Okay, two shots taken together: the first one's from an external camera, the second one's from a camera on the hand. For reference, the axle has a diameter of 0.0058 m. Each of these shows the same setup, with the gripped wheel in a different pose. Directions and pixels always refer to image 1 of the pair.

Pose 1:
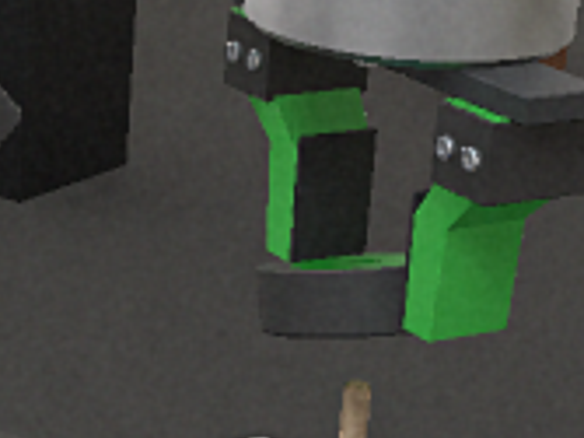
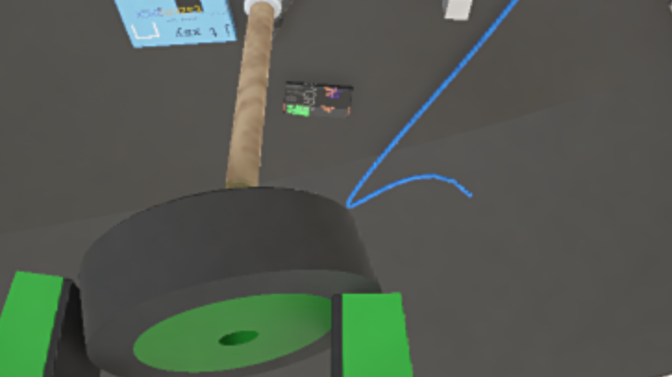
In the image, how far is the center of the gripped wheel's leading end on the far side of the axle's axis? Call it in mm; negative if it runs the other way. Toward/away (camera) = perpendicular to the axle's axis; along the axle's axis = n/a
-1.7
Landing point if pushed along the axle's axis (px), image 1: [363, 387]
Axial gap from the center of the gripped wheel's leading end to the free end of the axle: 14.7 mm

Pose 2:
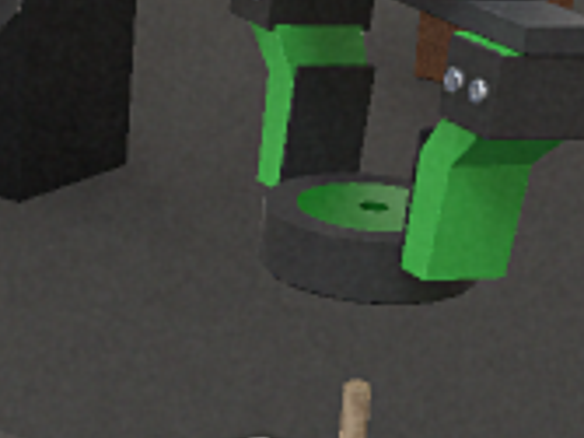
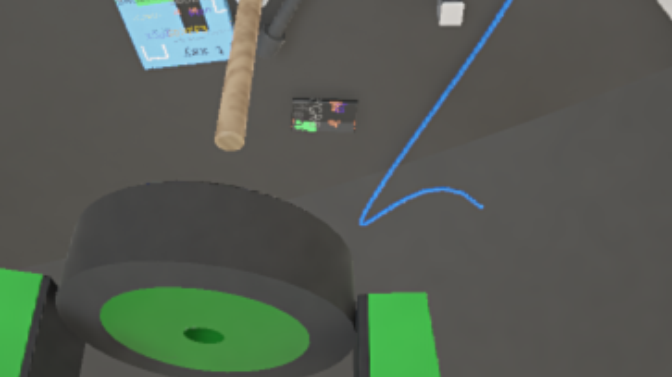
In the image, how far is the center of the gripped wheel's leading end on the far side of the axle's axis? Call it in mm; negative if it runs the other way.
-0.3
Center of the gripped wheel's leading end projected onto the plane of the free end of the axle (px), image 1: [357, 384]
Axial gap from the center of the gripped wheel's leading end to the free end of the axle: 27.2 mm
